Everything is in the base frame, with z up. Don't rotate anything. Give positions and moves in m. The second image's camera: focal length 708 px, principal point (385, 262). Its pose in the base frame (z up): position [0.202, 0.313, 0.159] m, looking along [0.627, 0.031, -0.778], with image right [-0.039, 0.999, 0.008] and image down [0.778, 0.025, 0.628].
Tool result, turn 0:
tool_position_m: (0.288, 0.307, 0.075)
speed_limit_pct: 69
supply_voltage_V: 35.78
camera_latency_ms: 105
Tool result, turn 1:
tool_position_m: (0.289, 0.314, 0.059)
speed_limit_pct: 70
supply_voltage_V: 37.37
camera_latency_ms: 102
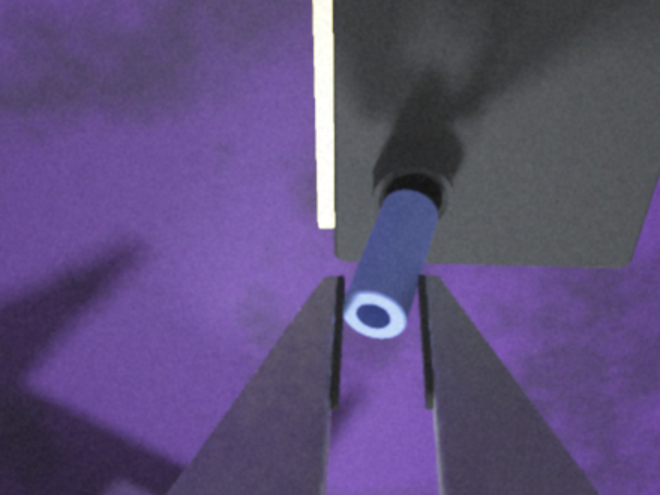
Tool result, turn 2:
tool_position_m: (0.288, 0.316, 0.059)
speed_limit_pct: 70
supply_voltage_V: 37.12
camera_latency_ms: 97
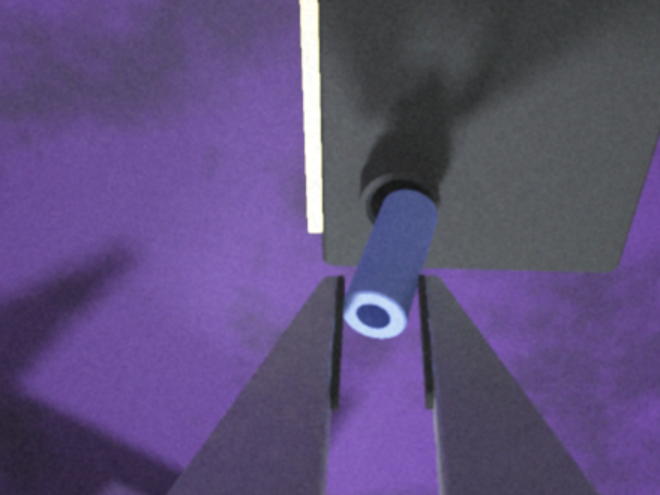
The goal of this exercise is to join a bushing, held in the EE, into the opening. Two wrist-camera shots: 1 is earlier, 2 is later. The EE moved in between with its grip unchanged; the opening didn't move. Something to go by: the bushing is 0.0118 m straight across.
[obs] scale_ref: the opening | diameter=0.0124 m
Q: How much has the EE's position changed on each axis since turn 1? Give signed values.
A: (-0.001, 0.002, 0.000)
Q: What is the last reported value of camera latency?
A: 97 ms
